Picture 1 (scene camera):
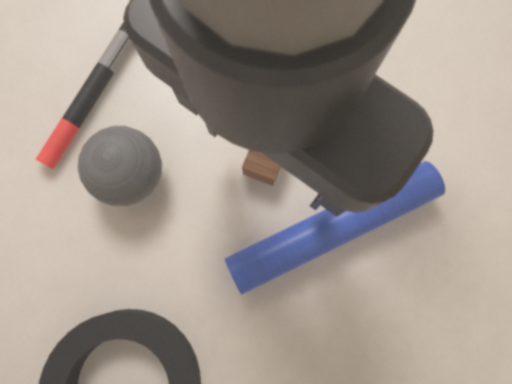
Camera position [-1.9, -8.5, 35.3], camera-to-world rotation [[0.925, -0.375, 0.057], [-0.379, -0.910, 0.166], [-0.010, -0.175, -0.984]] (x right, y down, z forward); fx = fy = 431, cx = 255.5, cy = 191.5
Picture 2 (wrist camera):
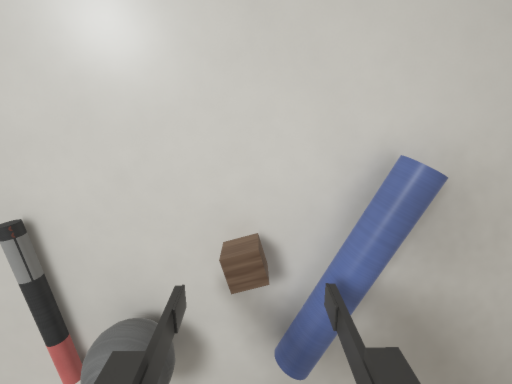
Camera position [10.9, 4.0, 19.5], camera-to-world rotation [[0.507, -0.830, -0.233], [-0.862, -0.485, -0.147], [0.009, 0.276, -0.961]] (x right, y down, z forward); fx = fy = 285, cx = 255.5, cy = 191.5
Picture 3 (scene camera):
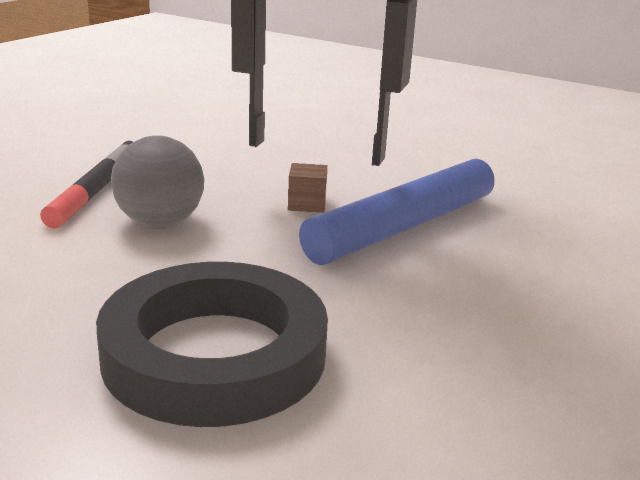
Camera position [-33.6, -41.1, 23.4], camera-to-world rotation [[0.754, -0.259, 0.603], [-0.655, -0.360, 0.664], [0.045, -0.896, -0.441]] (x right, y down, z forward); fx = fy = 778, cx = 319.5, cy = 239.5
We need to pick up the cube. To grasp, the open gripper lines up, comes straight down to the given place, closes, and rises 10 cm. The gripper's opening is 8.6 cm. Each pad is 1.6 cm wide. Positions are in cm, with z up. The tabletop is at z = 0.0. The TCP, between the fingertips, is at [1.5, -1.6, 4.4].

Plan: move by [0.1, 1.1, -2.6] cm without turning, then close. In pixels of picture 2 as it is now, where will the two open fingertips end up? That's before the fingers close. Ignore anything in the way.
[181, 264] and [304, 263]

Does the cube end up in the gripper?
Yes

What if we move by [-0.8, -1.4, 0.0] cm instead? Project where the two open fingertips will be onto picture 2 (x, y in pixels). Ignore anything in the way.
[200, 314] and [335, 312]

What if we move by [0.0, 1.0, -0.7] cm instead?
[173, 281] and [308, 279]

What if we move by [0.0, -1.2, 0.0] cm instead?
[203, 303] and [340, 302]

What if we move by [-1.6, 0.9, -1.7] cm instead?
[169, 291] and [294, 290]

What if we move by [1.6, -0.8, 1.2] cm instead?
[206, 295] and [357, 293]

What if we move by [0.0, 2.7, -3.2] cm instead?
[161, 250] and [282, 249]
